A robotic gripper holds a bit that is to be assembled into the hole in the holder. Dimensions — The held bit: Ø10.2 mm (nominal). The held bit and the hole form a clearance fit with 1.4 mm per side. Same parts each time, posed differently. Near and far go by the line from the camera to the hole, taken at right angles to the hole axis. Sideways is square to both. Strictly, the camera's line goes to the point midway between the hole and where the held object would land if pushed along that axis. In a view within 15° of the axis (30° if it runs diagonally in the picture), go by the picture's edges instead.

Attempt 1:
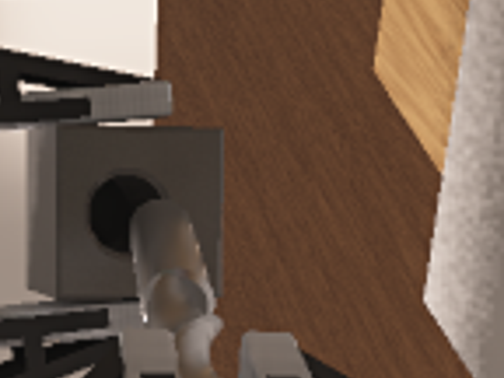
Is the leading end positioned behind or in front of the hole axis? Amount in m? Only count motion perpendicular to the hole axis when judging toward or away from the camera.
0.0044 m behind
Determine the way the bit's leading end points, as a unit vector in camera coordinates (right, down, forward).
[-0.04, -0.36, 0.93]

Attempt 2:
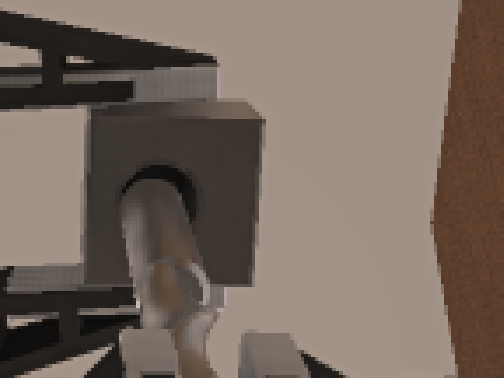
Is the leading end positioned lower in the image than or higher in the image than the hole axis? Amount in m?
0.0009 m higher
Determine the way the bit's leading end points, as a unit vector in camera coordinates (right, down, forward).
[-0.05, -0.40, 0.92]

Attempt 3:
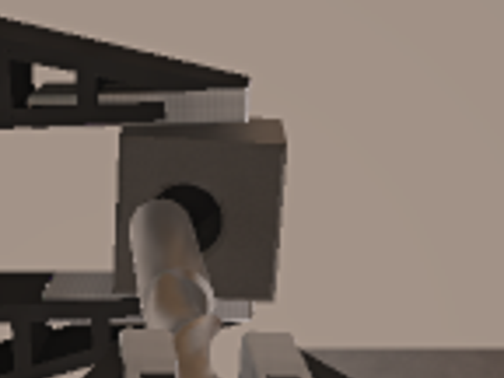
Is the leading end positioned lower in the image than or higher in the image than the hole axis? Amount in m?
0.0031 m higher
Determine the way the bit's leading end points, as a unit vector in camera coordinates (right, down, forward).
[-0.04, -0.36, 0.93]

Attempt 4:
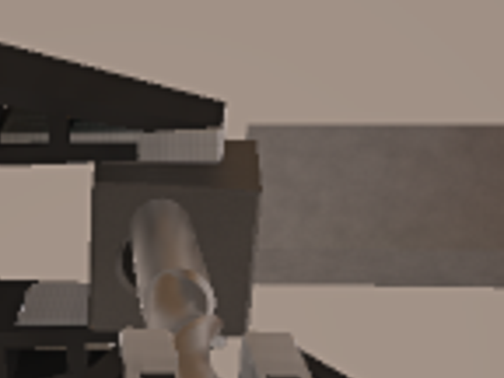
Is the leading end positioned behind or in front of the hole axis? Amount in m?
0.0118 m in front
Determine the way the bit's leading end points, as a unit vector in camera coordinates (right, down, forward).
[-0.04, -0.36, 0.93]

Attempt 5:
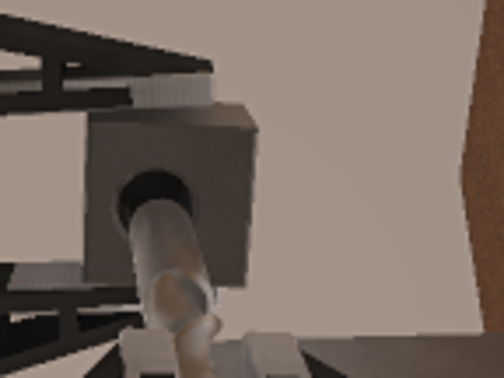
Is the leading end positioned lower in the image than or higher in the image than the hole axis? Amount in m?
0.0000 m
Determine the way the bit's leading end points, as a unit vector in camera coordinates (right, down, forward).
[-0.04, -0.36, 0.93]

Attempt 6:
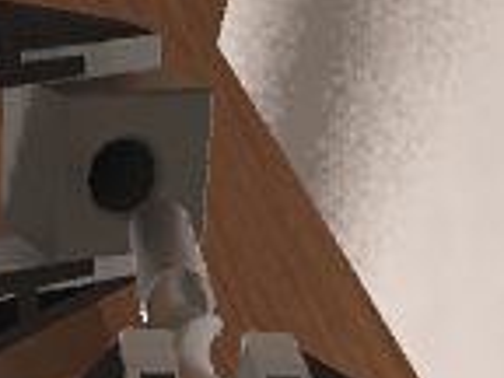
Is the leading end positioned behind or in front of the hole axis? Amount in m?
0.0027 m behind
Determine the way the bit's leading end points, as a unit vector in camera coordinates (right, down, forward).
[-0.04, -0.36, 0.93]
